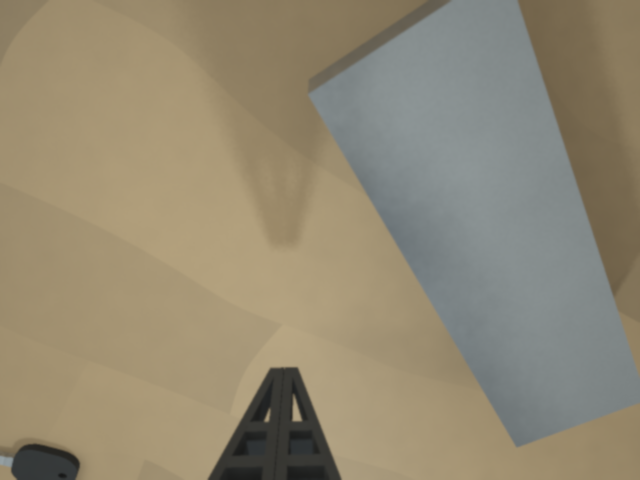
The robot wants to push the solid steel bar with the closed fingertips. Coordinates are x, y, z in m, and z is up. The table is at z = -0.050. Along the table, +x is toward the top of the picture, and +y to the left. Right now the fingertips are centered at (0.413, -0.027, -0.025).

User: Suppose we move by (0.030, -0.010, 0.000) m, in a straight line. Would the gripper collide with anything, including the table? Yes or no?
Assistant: No

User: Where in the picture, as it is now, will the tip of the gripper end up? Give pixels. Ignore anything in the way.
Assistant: (315, 295)

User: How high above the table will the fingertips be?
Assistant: 0.025 m
